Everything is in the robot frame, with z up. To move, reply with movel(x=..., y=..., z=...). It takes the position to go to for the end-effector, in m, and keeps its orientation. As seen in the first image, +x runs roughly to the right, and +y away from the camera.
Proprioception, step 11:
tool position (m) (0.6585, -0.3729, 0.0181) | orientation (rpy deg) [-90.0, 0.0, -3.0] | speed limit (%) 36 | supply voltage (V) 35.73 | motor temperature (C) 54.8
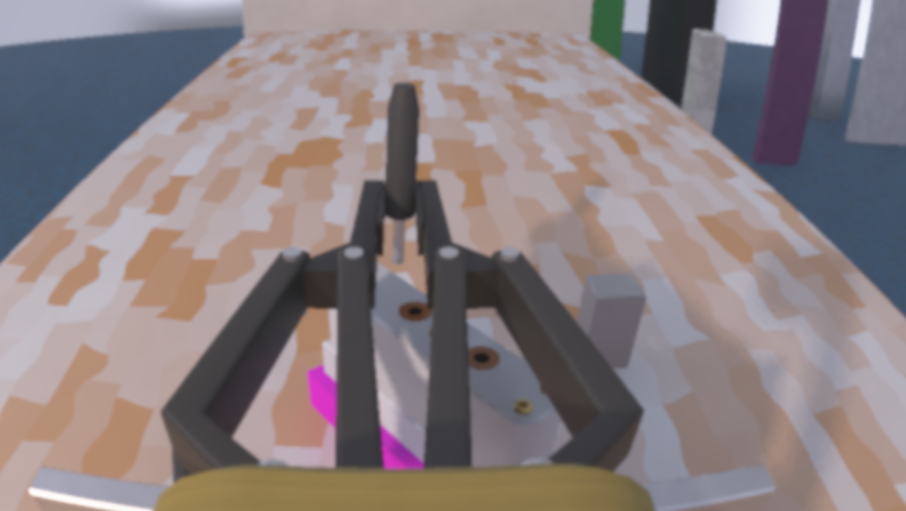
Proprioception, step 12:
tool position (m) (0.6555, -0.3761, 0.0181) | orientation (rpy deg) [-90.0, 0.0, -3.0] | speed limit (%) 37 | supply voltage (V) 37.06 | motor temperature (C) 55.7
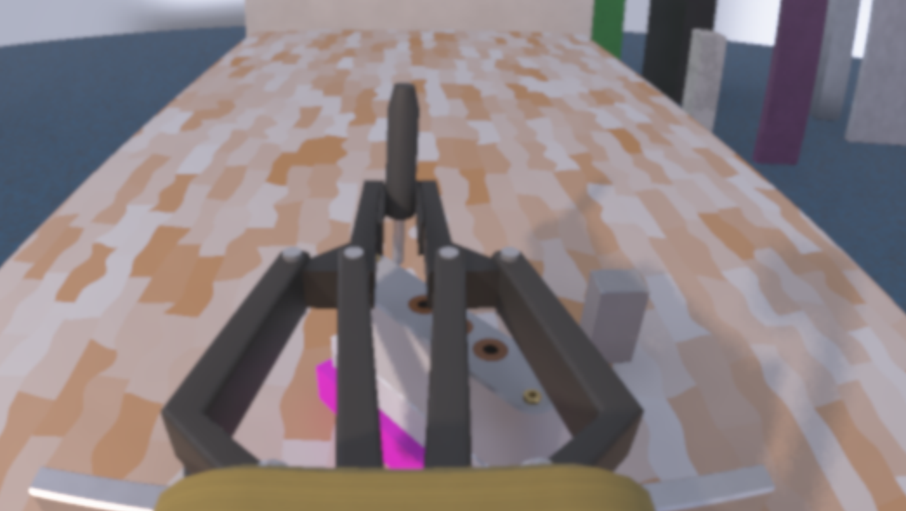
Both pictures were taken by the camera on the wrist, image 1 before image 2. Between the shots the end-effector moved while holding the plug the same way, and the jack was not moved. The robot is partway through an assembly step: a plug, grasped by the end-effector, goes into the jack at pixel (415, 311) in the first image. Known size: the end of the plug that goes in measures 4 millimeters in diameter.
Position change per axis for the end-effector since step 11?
(-0.0030, -0.0032, 0.0000)

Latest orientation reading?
[-90.0, 0.0, -3.0]

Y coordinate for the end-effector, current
-0.3761 m

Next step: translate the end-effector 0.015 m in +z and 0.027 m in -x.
movel(x=0.6285, y=-0.3761, z=0.0331)
